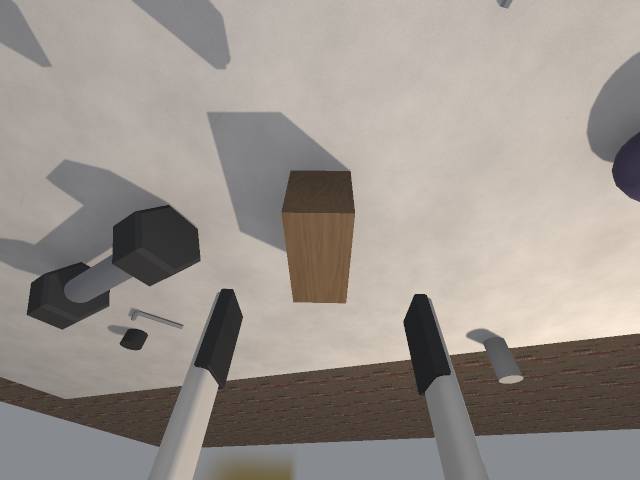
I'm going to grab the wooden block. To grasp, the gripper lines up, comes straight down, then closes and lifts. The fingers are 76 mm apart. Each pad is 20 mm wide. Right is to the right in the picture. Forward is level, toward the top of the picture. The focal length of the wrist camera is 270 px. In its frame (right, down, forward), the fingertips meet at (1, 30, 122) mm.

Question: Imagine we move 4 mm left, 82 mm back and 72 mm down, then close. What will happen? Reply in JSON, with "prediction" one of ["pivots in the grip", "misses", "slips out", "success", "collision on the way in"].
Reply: {"prediction": "success"}

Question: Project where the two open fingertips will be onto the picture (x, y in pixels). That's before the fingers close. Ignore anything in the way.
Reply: (274, 286) and (363, 288)

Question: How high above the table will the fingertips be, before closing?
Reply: 29 mm
